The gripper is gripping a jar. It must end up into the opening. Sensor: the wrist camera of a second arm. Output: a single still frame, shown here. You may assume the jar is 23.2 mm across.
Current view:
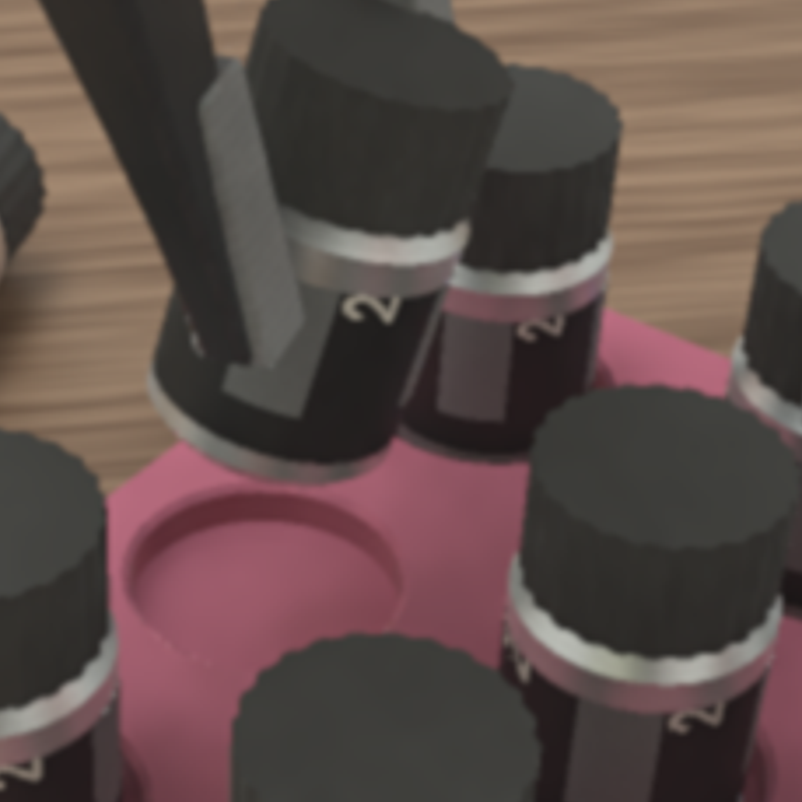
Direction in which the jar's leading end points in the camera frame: [-0.26, 0.81, 0.53]
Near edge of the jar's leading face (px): (265, 483)
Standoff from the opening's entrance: 22 mm
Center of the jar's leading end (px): (264, 425)
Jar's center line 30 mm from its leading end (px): (358, 137)
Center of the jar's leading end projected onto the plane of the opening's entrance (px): (259, 604)
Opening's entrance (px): (265, 571)

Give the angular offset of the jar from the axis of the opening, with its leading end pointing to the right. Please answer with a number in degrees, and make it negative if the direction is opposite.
-14.1

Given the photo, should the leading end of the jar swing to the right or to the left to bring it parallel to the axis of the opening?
Right

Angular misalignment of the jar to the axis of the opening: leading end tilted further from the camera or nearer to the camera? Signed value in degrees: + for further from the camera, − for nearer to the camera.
-5.4

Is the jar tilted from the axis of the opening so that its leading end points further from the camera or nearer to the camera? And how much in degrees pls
Nearer, 5.4°

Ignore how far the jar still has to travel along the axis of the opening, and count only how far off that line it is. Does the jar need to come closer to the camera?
No.
